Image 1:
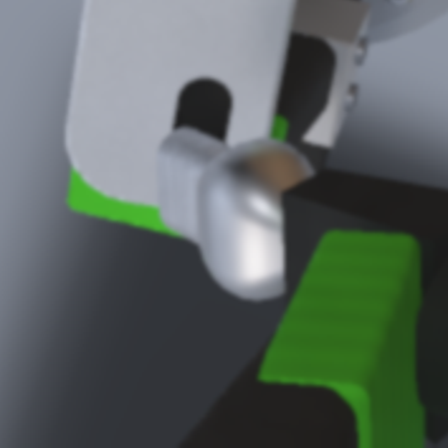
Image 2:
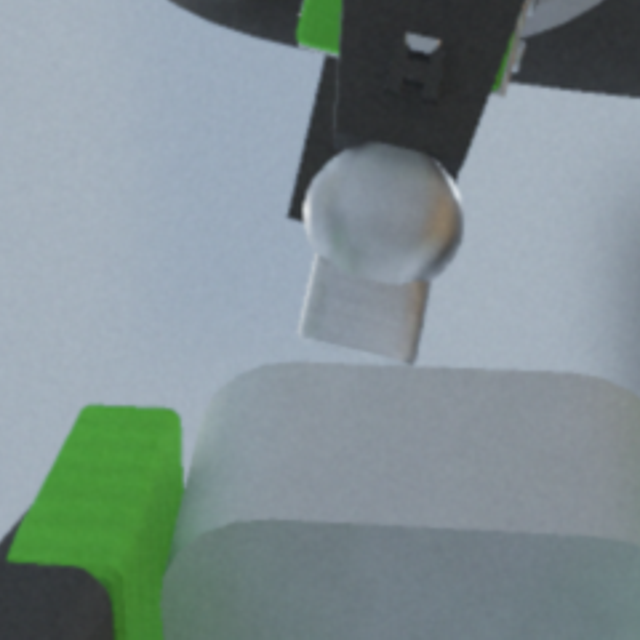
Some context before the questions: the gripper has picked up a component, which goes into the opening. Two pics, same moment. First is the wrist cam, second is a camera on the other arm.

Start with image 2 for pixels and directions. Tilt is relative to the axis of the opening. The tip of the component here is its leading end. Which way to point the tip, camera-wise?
Toward the camera.
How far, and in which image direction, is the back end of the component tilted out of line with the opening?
7° to the right
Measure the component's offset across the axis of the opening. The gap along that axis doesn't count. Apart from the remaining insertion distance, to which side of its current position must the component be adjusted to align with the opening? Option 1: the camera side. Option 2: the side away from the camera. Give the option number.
1
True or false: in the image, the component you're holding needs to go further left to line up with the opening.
True
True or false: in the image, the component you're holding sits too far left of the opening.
False
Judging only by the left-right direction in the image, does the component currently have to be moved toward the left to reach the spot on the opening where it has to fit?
Yes
